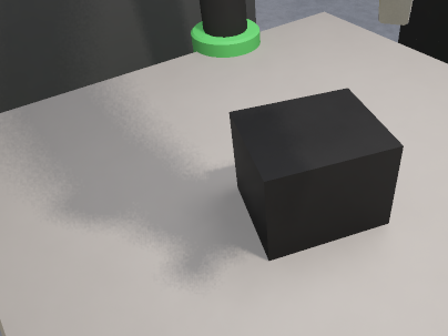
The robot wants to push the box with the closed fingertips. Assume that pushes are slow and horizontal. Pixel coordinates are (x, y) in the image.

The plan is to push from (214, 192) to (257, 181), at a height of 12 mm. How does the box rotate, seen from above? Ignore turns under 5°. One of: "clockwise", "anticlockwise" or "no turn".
clockwise
